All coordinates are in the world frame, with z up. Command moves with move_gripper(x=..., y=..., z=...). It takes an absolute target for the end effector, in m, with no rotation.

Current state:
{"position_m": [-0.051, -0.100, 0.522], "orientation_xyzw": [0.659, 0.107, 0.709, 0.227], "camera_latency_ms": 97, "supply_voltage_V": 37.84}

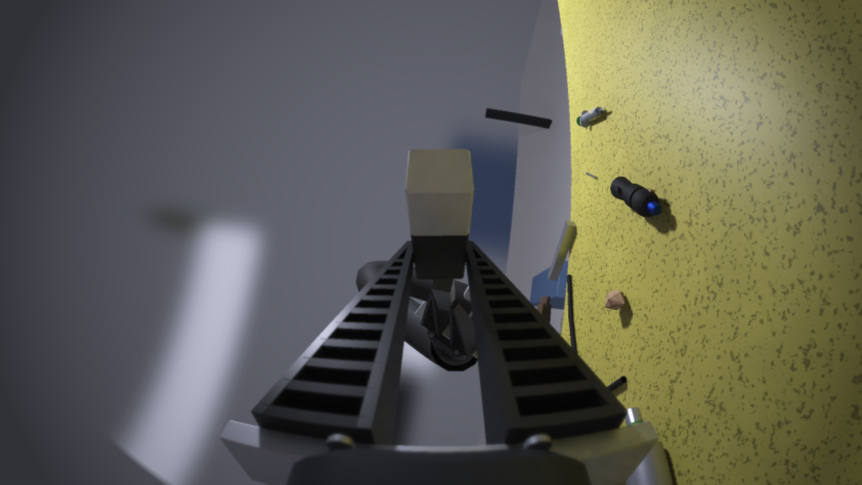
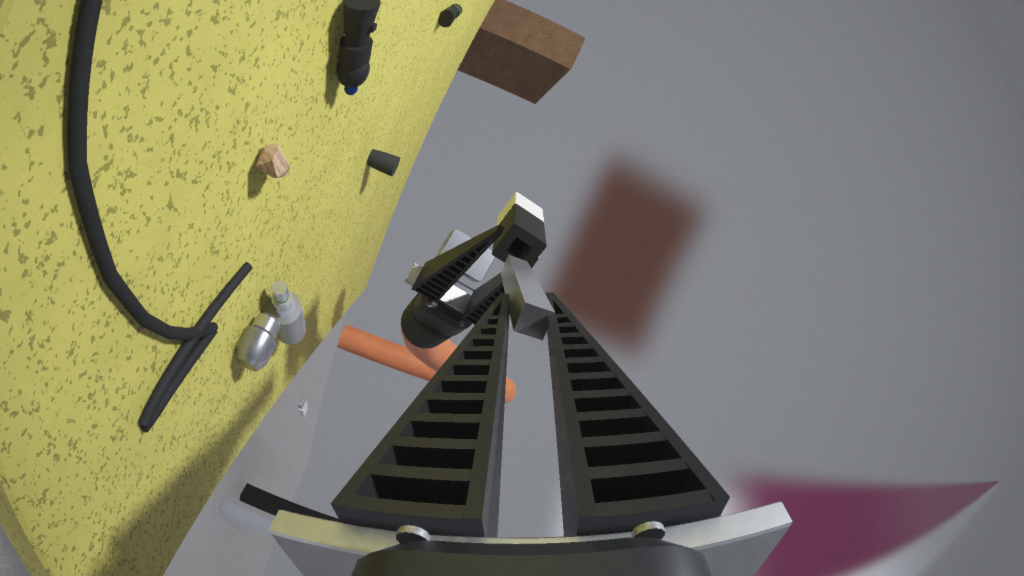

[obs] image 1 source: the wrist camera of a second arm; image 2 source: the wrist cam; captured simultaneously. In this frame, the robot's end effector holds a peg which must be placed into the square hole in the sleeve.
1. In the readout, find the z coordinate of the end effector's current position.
0.522 m
